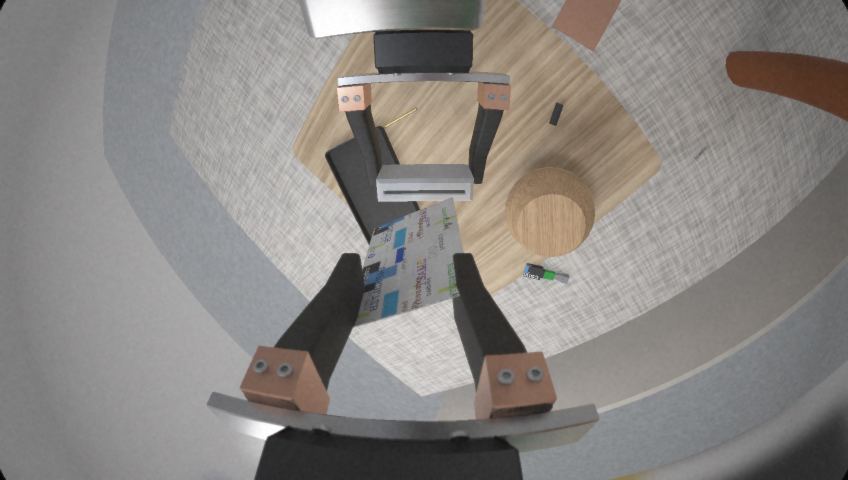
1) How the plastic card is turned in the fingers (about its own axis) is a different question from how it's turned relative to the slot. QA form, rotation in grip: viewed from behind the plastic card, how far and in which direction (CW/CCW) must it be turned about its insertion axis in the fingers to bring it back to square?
23° CW

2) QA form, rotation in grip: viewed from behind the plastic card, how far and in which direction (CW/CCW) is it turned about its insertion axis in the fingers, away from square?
23° CCW

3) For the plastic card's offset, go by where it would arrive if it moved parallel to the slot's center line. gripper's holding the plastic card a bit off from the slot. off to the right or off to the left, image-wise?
to the left

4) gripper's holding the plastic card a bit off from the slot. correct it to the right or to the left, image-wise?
to the right

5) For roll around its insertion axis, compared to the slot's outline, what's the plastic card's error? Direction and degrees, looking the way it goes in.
Counterclockwise 23°

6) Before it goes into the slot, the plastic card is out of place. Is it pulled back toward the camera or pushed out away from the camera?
Pushed out
